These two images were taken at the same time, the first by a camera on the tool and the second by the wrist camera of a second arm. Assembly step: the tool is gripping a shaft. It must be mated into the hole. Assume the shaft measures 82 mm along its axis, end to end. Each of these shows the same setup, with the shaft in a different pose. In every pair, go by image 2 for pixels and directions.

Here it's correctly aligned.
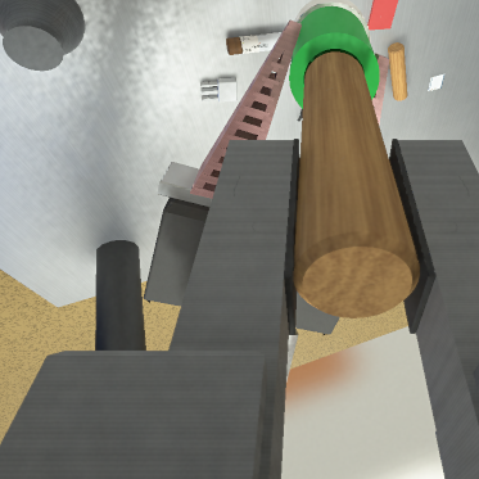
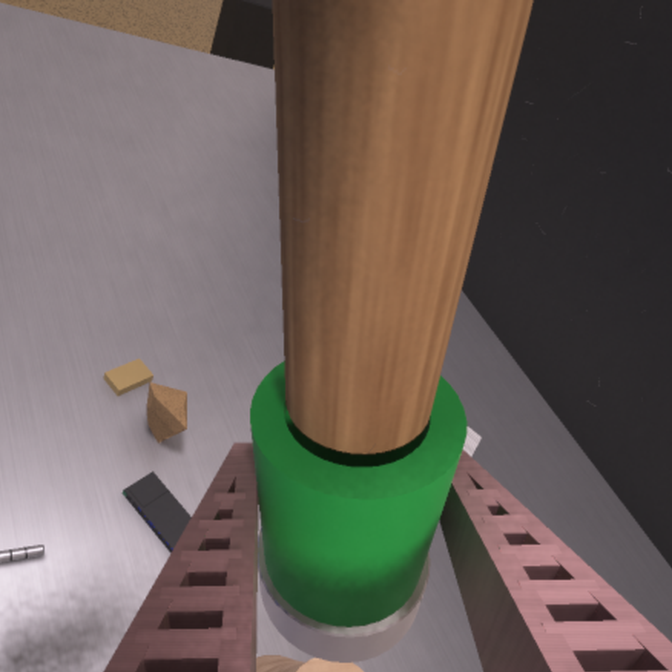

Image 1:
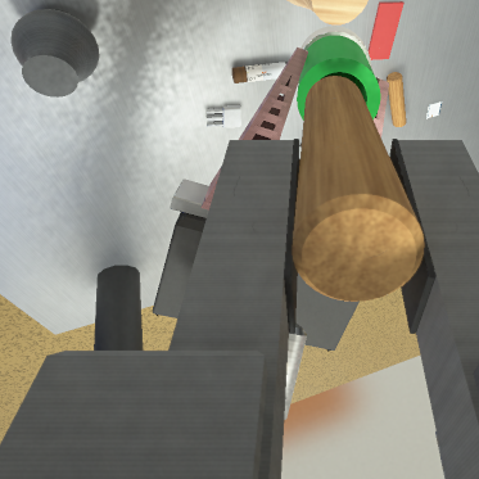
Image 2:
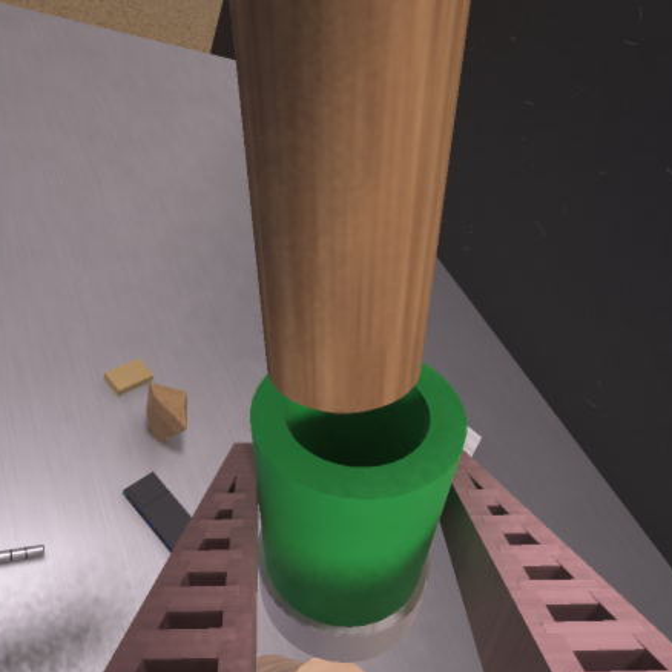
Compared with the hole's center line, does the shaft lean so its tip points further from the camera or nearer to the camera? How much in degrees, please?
Nearer, 4 degrees
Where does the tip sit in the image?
[342, 371]
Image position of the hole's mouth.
[356, 410]
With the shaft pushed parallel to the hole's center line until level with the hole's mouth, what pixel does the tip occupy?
[339, 408]
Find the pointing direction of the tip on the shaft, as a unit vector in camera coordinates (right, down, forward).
[0.07, 0.77, 0.64]
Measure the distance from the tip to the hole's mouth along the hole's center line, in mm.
6.9 mm

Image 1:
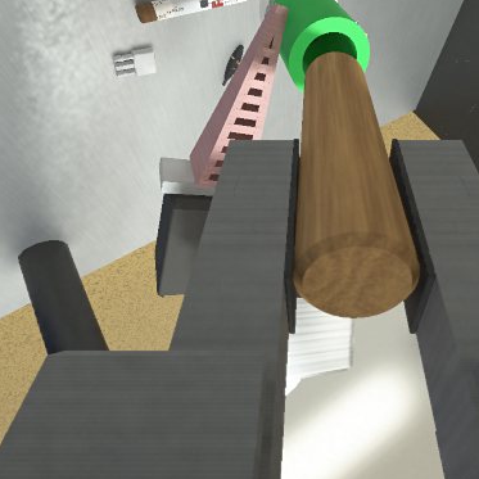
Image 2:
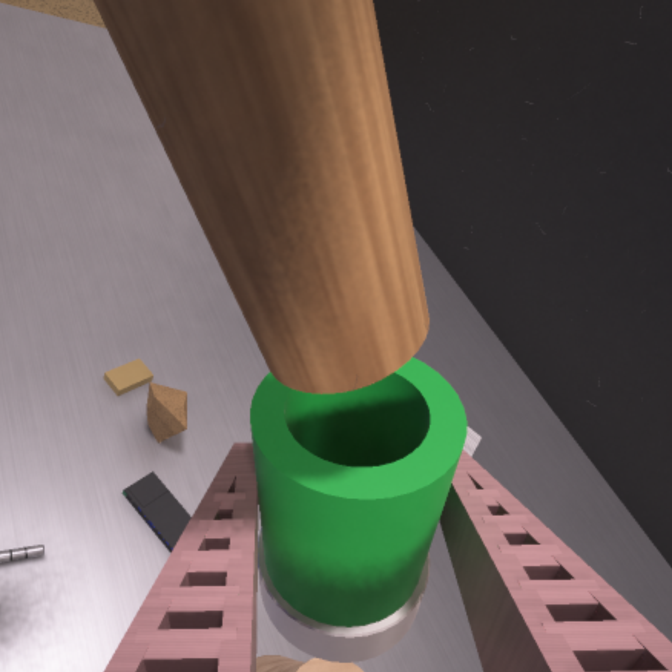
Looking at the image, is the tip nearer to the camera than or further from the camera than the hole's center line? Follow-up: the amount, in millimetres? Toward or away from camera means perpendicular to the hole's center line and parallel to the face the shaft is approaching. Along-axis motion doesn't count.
Nearer, 1.8 mm
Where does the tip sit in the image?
[346, 342]
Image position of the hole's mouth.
[356, 410]
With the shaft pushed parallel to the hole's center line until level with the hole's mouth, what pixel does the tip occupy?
[341, 418]
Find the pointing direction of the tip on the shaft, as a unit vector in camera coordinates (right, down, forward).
[0.33, 0.68, 0.65]
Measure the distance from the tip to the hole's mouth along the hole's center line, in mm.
12.8 mm

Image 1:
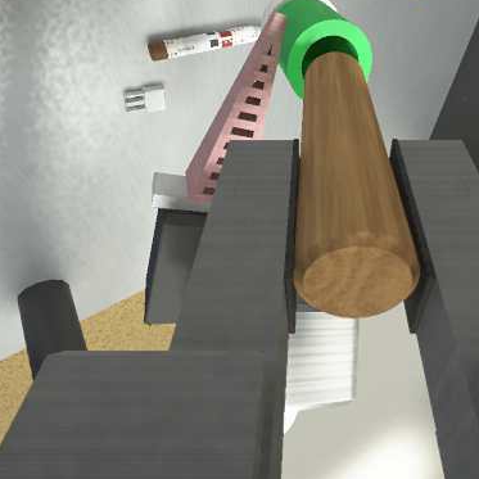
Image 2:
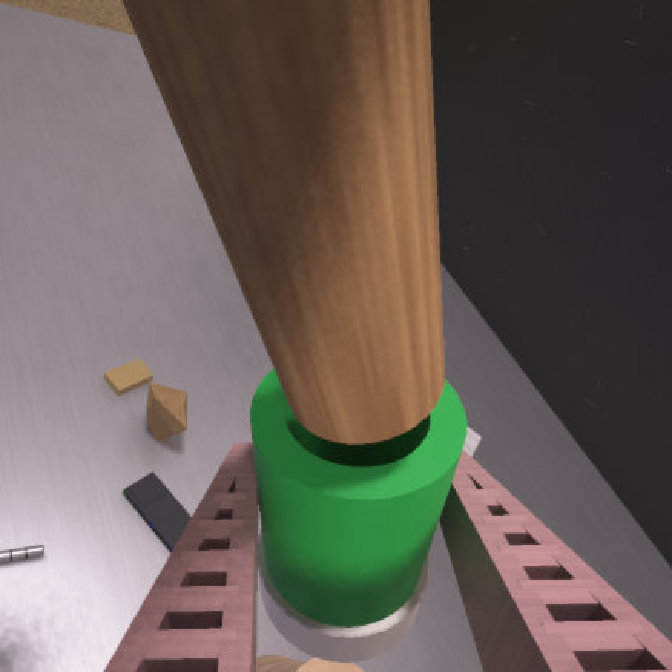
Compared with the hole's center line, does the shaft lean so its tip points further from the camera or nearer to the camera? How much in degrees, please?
Further, 8 degrees
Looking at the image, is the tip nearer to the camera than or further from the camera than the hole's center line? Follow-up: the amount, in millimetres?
Nearer, 2.3 mm
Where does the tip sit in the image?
[364, 386]
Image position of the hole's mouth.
[356, 410]
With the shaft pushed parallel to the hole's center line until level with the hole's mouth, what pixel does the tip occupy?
[360, 422]
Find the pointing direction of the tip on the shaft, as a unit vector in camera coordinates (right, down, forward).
[0.27, 0.62, 0.74]
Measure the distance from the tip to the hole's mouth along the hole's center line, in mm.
6.7 mm
